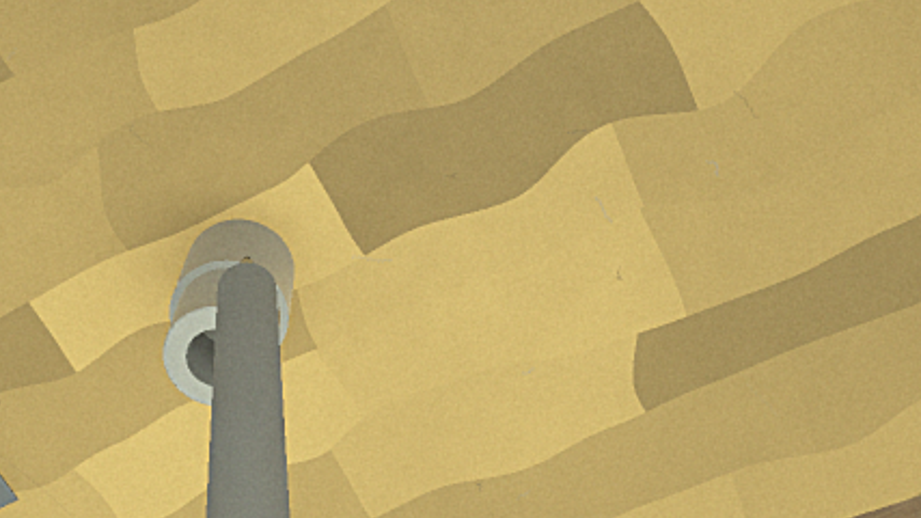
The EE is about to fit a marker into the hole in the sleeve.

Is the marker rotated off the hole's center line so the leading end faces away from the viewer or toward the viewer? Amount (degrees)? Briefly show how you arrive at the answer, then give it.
Leading end at (246, 258)
50 mm back along its center line: (247, 380)
If it were straight, that would be at (220, 369)
The difference has a component of 5.6 px away from the viewer
At about 5.28 px/mm, that's 5.6 / 5.28 = 1.1 mm
Its rear end leans asin(1.1 / 50) = 1° that way, so its leading end points toward the viewer
So: toward, 1 degree
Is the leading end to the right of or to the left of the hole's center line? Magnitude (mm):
right, 0.9 mm
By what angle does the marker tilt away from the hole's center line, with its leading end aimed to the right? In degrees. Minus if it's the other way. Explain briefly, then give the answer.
Leading end at (246, 258)
50 mm back along its center line: (247, 380)
If it were straight, that would be at (220, 369)
The difference has a component of 29.3 px to the right
At about 5.98 px/mm, that's 29.3 / 5.98 = 4.9 mm
Its rear end leans asin(4.9 / 50) = 6° that way, so its leading end points to the left
So: -6
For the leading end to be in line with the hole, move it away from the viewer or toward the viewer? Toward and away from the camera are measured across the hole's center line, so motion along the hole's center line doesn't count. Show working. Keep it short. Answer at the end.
Leading end at (246, 258), hole at (218, 358)
Gap along the axis ≈ 9.7 mm
Pushed straight in, it lands at (250, 242)
Its miss has a component of 120.7 px toward the viewer
Scale that way ≈ 4.11 px/mm
Offset = 120.7 / 4.11 = 29.4 mm
So: away
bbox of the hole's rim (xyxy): [186, 329, 250, 387]
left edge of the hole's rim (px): (186, 350)
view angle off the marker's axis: 24 degrees
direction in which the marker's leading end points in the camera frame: [0.03, -0.44, 0.90]
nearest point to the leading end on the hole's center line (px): (212, 378)
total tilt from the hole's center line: 6 degrees
